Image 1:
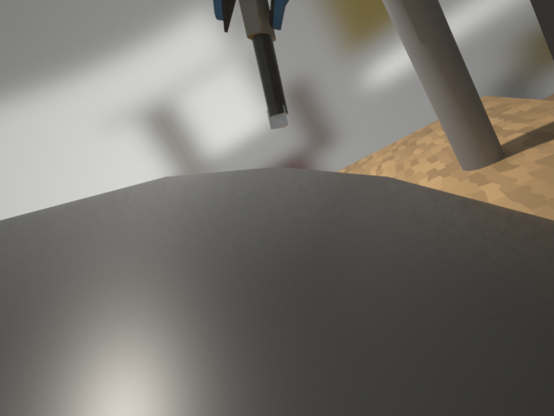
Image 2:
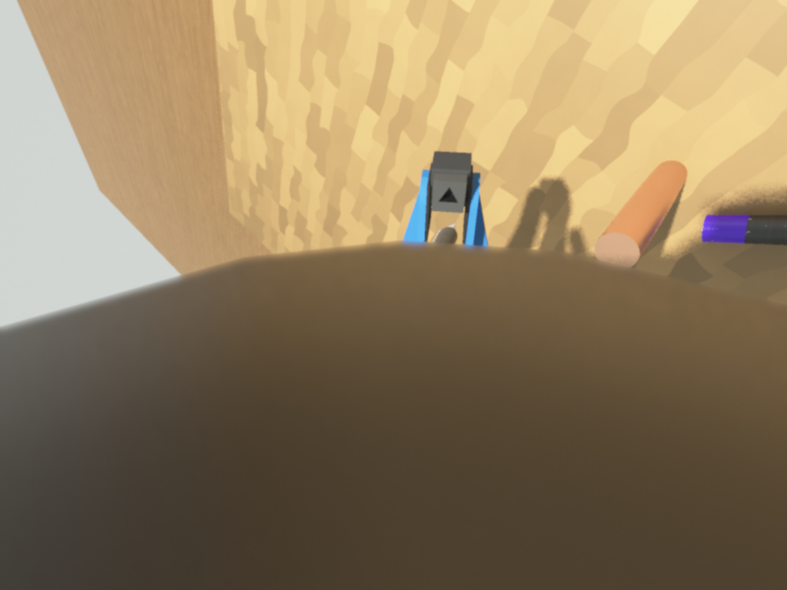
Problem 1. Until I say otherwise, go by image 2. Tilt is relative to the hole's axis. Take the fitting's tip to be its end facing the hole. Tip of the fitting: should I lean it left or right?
Left.
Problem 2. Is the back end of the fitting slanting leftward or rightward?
It slants leftward.
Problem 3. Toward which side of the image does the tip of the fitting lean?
Right
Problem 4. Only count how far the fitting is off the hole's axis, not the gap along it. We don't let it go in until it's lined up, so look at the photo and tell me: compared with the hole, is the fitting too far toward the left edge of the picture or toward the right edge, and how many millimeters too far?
Toward the right edge, 2.0 mm
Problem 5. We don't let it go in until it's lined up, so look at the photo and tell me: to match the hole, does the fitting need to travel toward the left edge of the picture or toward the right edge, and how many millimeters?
Toward the left edge, 2.0 mm
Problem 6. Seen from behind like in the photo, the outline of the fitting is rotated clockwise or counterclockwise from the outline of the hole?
clockwise
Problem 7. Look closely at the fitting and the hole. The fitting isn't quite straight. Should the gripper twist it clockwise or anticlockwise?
anticlockwise
